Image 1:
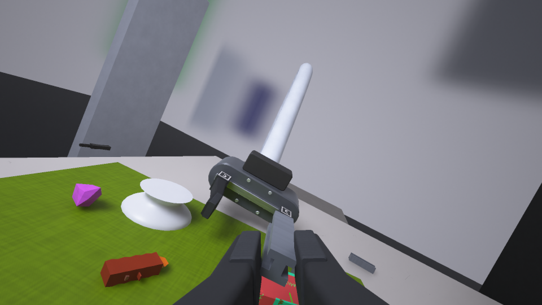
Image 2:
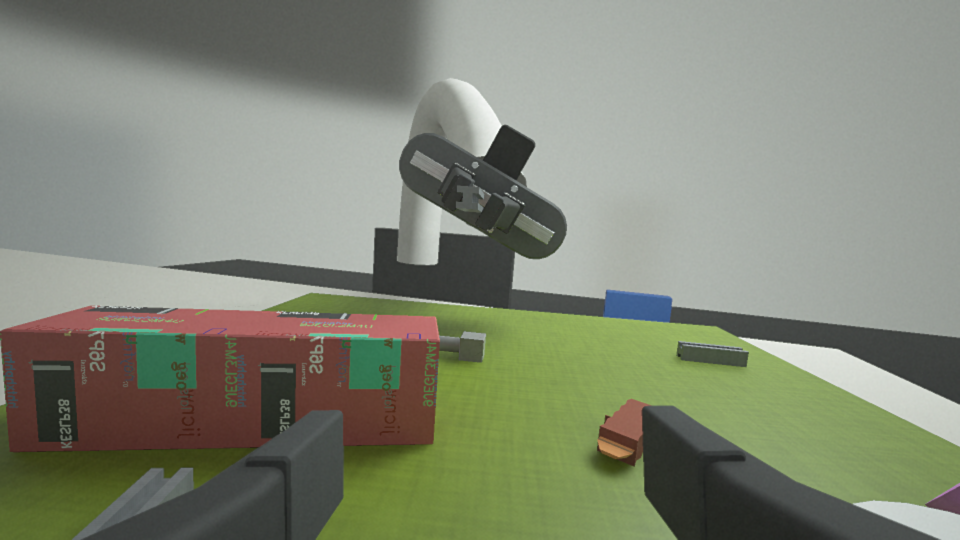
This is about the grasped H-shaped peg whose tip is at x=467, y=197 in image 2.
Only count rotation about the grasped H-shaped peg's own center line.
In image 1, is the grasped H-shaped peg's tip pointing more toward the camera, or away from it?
away
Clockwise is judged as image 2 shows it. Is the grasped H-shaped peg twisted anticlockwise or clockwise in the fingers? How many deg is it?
anticlockwise, 26 deg
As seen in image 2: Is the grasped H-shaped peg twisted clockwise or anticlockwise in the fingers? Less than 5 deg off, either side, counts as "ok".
anticlockwise
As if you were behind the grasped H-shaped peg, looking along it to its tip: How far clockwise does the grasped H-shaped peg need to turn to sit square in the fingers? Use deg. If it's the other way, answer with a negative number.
-26
